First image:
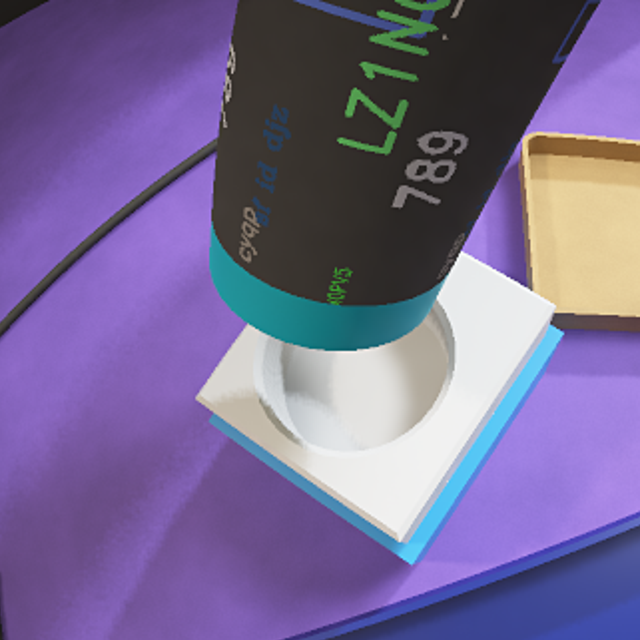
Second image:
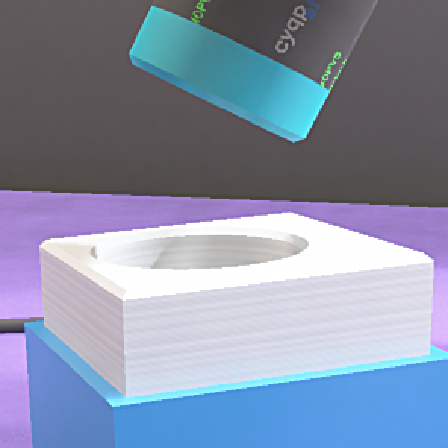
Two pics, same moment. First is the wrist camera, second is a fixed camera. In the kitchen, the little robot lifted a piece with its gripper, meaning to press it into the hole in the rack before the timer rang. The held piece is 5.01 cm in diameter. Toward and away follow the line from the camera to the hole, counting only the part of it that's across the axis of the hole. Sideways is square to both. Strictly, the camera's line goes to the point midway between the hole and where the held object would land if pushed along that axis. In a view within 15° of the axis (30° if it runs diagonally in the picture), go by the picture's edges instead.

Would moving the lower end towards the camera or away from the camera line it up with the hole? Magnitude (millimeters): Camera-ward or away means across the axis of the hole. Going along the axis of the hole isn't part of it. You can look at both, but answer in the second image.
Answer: Towards, 6.1 mm
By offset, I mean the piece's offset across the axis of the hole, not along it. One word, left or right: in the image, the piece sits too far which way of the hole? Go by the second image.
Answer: right
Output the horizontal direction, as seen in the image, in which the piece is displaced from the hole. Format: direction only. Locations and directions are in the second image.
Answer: right
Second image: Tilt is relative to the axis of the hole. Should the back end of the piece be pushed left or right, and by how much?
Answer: Left, 28°
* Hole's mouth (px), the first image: (351,355)
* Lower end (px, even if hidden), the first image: (324,266)
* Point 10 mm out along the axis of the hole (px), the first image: (344,341)
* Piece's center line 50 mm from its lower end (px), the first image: (389,56)
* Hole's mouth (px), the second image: (197,246)
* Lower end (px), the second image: (212,102)
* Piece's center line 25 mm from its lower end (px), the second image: (259,10)
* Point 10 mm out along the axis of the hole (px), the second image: (197,208)
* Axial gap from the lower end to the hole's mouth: 36.1 mm
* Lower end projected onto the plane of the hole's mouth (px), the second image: (214,241)
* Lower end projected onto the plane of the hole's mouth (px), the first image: (353,329)
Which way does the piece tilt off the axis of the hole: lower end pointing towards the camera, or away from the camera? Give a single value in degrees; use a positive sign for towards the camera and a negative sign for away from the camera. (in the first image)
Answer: 7
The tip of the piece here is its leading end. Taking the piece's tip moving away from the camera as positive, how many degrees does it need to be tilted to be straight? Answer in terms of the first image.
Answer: 7°
